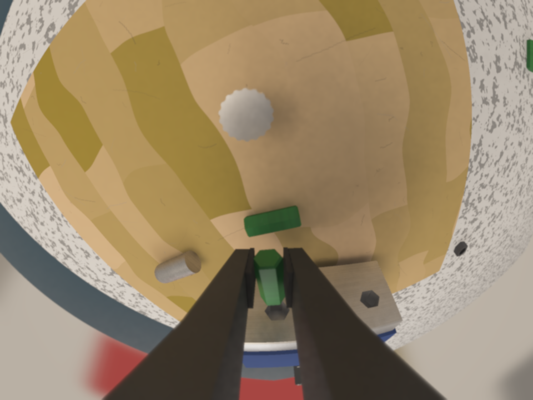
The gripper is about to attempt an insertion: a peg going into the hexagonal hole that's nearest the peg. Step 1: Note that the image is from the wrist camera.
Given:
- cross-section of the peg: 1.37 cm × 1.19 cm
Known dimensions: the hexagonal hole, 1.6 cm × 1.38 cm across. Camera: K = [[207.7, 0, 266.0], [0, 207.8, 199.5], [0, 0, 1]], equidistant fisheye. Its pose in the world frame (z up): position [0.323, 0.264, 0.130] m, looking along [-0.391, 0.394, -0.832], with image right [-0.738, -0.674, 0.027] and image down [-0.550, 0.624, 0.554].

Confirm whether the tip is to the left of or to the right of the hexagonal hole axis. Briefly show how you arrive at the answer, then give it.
Tip at [273, 296], hexagonal hole at [277, 310]
Gap along the axis ≈ 21.3 mm
Pushed straight in, it lands at [273, 312]
Its miss has a component of 3.8 px left
Scale that way ≈ 1.61 px/mm
Offset = 3.8 / 1.61 = 2.4 mm
Final answer: left
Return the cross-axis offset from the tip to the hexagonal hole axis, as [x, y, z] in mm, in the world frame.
[-1.8, -1.7, -1.5]
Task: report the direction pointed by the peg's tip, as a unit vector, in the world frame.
[-0.75, 0.66, 0.05]
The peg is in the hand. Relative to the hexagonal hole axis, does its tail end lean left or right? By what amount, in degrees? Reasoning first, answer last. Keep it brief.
Tip at [273, 296]
30 mm back along its center line: [267, 260]
If it were straight, that would be at [273, 262]
The difference has a component of 6.6 px left
At about 2.29 px/mm, that's 6.6 / 2.29 = 2.9 mm
Its tail end leans asin(2.9 / 30) = 6° that way, so its tip points right
Final answer: left, 6°
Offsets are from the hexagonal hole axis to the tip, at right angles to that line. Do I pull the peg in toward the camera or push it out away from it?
Push it out away from the camera, 1.7 mm.
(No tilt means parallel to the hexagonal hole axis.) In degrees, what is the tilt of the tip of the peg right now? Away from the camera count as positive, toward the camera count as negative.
-2°
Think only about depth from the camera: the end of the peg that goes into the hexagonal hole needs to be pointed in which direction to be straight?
Away from the camera
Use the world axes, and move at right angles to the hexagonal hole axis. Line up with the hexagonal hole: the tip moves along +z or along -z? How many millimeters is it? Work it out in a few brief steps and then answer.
Move right ≈ 2.4 mm, along [-0.72, -0.69, 0.08]
Move to the far side ≈ 1.7 mm, along [-0.06, -0.05, -1.00]
z: 2.4 × 0.08 + 1.7 × -1.0 = -1.5 mm
Final answer: -z, 1.5 mm
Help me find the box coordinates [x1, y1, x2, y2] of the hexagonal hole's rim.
[265, 301, 289, 320]
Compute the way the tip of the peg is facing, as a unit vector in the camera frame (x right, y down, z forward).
[0.11, 0.85, 0.51]
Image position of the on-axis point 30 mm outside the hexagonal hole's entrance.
[278, 285]
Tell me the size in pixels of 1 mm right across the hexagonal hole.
1.6
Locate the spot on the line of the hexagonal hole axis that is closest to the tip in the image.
[277, 294]
